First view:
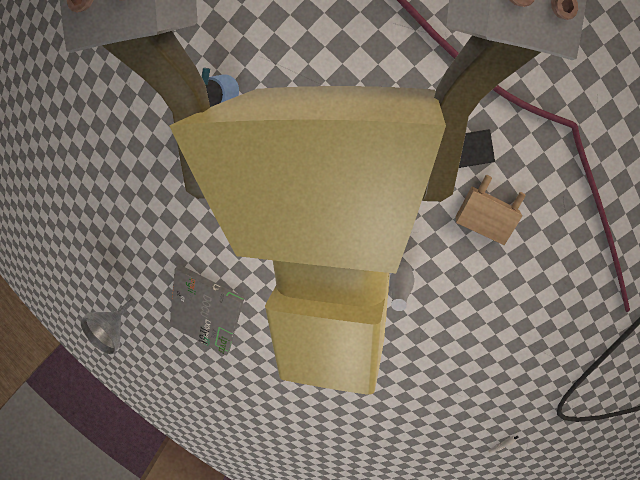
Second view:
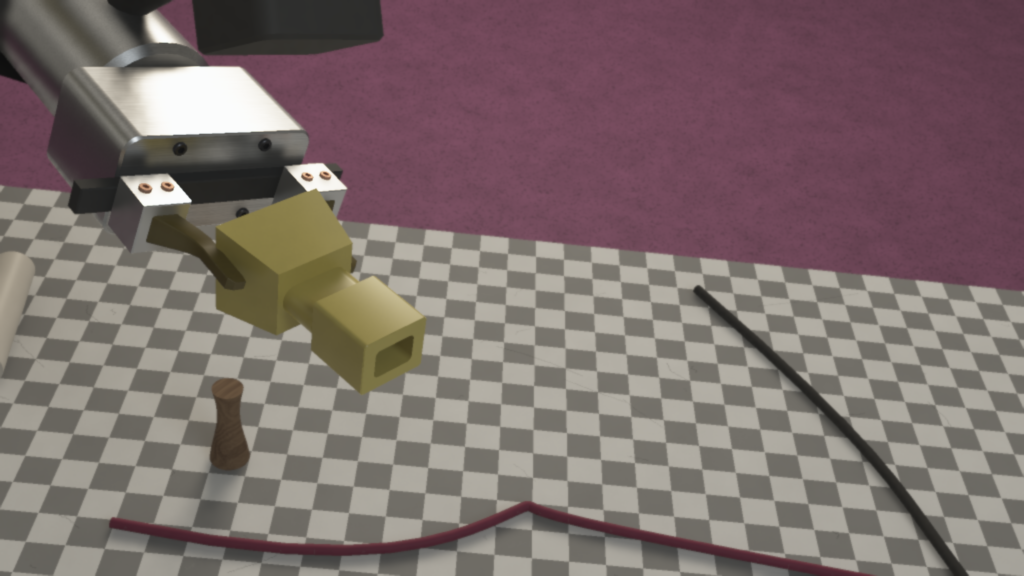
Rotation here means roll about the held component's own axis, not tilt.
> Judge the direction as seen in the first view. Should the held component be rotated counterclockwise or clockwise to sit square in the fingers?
Counterclockwise
